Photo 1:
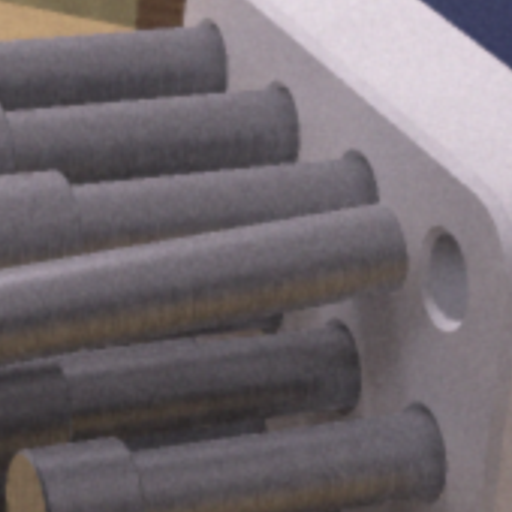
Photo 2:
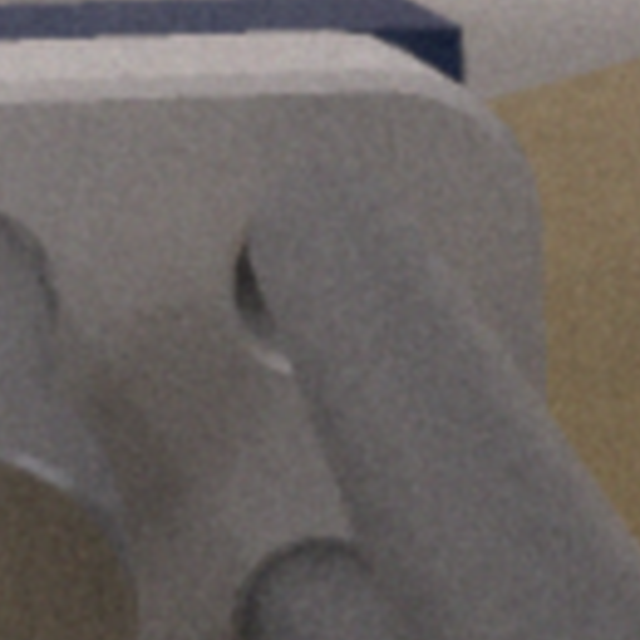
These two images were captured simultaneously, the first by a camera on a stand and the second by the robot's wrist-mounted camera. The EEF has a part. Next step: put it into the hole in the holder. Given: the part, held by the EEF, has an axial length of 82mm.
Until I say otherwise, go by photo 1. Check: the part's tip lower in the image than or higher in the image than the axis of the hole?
Higher
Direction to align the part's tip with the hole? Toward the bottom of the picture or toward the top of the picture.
Down
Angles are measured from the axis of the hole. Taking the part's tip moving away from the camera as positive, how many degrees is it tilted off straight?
-3.3°
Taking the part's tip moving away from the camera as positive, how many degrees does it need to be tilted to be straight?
3.3°
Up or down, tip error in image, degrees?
Up 3.3°
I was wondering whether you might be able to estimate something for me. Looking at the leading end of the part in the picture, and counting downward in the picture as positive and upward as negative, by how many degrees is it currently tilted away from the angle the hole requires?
-3.3°
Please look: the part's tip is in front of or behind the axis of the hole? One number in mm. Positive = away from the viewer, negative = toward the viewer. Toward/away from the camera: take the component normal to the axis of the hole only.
-2.5
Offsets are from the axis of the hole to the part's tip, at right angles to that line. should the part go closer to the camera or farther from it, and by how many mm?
farther from the camera, 2.5 mm
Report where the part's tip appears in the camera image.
(388, 247)
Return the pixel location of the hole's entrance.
(442, 278)
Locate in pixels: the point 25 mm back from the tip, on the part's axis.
(216, 278)
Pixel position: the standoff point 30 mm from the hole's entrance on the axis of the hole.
(243, 303)
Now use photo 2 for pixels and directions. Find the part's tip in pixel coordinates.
(330, 241)
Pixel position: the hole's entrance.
(313, 286)
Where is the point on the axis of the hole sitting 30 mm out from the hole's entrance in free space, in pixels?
(397, 409)
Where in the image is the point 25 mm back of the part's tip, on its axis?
(397, 369)
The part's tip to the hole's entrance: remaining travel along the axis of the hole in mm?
9.0 mm
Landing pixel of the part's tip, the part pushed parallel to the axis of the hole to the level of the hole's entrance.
(309, 214)
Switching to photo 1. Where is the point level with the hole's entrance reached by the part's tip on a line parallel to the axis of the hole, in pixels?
(446, 240)
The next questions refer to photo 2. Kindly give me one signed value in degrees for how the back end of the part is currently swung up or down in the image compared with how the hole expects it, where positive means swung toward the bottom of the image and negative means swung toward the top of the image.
+4.5°
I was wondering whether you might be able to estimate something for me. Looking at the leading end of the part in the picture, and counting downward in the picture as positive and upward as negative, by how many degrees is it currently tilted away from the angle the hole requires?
-4.5°
